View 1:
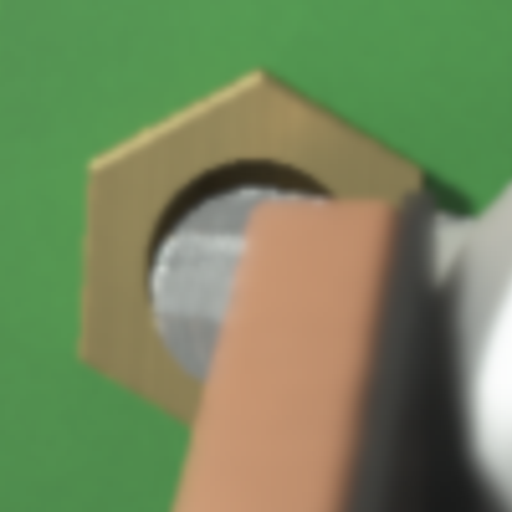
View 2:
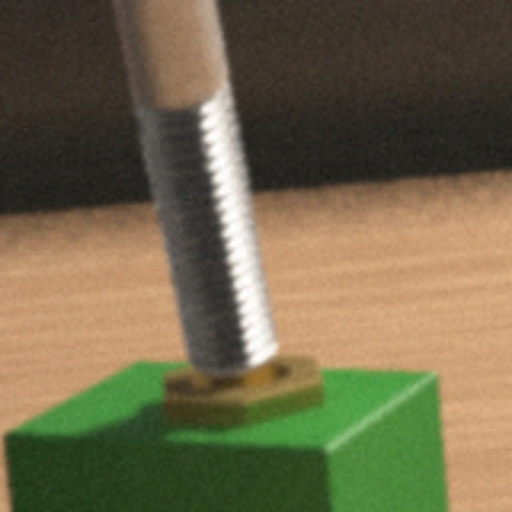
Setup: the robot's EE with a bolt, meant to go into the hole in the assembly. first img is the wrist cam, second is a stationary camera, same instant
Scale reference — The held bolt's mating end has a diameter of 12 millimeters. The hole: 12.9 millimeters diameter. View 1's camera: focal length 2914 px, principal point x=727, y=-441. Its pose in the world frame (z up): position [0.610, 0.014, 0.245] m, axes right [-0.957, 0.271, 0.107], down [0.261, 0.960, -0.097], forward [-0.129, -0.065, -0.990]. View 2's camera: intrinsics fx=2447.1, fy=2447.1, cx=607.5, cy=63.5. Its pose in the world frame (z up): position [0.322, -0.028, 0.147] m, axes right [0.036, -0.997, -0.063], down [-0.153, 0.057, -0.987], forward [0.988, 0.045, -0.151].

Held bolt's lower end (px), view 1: x=247, y=289
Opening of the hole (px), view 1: x=251, y=265
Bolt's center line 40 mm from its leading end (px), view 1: x=466, y=350
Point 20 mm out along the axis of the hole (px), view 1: x=231, y=317
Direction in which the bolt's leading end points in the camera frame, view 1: [-0.41, 0.15, 0.90]
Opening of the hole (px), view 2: x=241, y=375
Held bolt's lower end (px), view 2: x=232, y=352
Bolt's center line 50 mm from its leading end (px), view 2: x=165, y=5
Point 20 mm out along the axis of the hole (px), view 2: x=228, y=224
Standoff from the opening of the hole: 3 mm
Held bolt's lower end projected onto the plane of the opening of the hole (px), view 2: x=234, y=375
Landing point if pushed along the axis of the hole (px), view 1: x=250, y=282

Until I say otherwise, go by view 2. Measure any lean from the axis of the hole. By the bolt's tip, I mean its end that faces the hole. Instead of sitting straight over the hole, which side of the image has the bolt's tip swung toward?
Right

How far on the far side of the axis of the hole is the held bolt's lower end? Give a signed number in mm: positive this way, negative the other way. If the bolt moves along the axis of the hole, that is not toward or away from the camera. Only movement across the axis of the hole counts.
1

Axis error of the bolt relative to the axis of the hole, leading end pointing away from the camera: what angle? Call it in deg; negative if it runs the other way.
17.8

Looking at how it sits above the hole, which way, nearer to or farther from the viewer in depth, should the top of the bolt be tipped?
Away from the viewer
